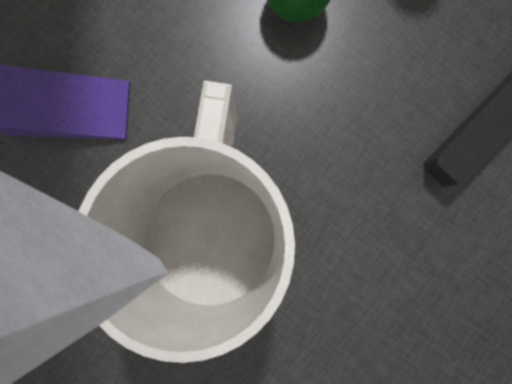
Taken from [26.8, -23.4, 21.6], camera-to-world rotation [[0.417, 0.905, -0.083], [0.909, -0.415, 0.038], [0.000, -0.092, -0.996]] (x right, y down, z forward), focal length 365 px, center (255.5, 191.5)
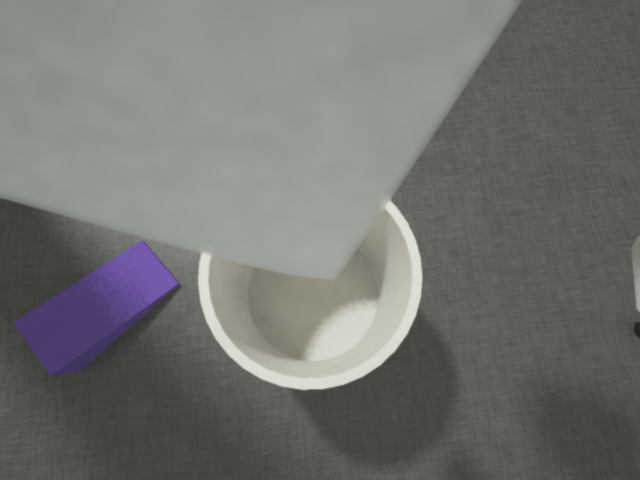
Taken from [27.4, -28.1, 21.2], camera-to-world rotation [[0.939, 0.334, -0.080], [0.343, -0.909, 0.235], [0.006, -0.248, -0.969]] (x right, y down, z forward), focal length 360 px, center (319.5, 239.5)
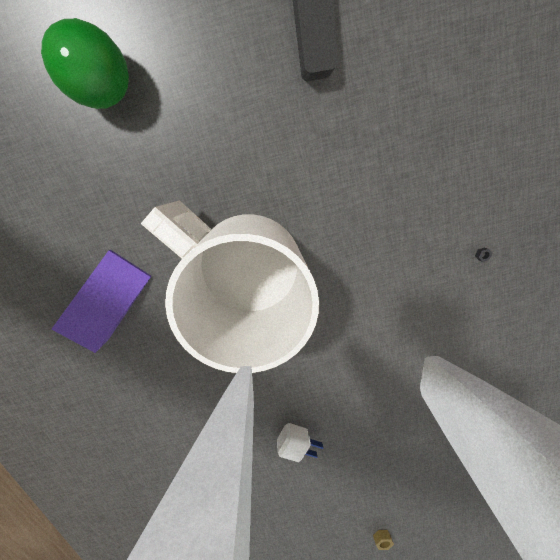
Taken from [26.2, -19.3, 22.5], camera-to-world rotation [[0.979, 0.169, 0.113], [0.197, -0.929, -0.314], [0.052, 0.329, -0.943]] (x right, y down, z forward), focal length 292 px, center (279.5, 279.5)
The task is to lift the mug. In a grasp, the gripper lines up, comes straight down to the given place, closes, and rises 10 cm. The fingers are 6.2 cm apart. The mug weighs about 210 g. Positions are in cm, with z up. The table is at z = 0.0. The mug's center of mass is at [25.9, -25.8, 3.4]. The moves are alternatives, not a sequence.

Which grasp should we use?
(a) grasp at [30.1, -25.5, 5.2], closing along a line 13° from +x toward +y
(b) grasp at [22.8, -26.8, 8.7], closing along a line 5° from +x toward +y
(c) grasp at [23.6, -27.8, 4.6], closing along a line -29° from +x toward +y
(a)

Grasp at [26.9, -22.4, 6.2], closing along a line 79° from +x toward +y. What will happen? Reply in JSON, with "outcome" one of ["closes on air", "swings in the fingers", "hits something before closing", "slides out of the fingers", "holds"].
{"outcome": "holds"}

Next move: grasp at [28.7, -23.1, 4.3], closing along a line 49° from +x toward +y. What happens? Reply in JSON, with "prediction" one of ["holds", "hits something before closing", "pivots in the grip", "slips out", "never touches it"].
{"prediction": "holds"}

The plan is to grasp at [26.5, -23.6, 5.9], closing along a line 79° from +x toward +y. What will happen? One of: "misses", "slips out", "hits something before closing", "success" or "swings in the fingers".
success

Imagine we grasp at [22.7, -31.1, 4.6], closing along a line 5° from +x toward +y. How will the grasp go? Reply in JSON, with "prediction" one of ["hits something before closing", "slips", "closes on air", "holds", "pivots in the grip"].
{"prediction": "hits something before closing"}
